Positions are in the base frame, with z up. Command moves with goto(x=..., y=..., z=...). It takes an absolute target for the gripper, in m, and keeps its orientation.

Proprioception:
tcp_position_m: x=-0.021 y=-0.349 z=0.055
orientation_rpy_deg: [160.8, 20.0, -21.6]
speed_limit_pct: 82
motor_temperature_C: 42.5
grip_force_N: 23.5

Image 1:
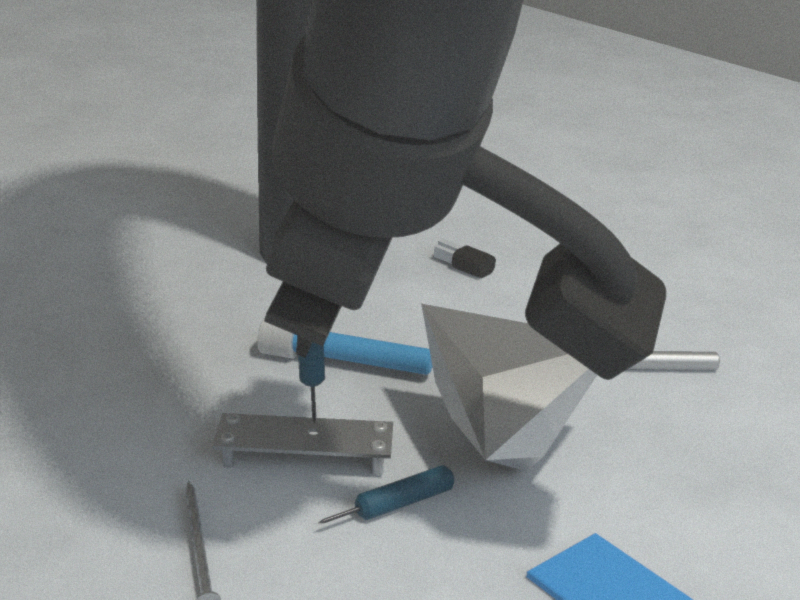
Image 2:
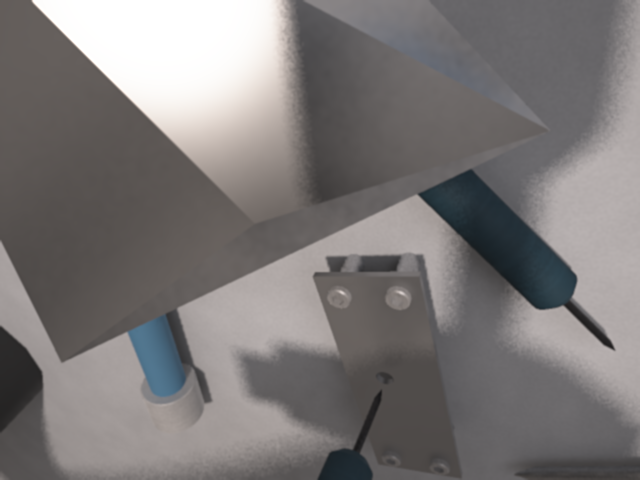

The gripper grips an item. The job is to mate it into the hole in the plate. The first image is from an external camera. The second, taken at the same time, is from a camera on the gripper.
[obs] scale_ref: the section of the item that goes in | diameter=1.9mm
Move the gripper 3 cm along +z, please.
goto(x=-0.021, y=-0.349, z=0.085)
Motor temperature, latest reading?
42.5 C
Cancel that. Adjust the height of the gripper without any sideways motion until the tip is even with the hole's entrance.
goto(x=-0.021, y=-0.349, z=0.051)
